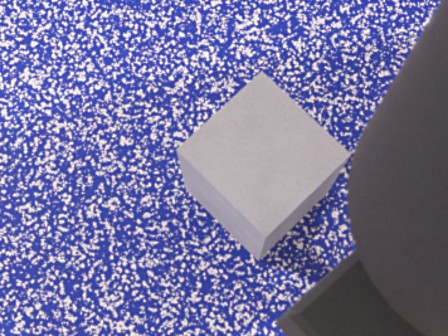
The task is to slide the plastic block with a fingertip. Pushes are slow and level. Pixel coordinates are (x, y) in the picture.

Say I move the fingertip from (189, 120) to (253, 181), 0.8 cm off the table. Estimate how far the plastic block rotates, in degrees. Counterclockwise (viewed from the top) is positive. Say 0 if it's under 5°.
0
